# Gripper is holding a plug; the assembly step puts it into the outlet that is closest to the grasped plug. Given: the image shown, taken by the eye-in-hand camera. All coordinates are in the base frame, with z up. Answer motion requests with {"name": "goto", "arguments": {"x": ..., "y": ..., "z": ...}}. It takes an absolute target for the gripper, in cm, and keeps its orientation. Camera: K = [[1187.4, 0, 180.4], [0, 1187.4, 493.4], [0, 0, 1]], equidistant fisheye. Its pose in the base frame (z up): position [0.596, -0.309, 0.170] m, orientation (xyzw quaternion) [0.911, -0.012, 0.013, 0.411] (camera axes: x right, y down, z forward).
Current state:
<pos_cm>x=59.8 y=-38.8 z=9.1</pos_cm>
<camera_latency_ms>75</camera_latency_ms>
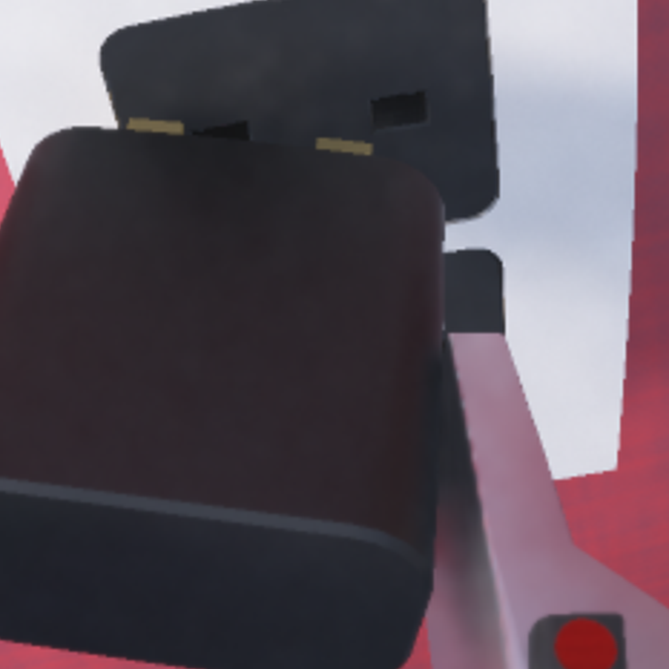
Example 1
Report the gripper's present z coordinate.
9.1
